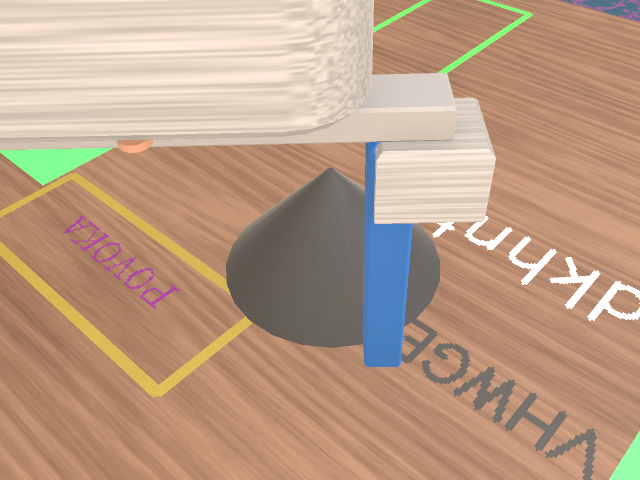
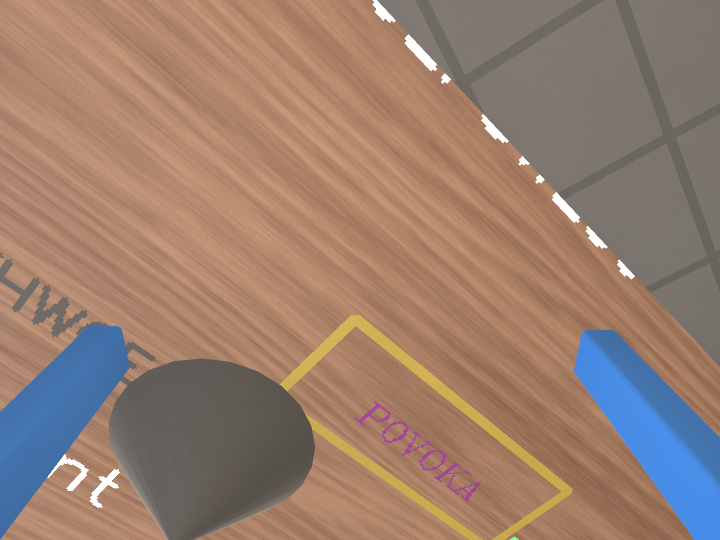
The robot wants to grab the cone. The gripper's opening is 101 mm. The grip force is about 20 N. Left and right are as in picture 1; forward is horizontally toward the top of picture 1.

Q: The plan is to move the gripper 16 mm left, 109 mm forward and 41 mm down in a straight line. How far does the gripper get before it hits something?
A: About 31 mm
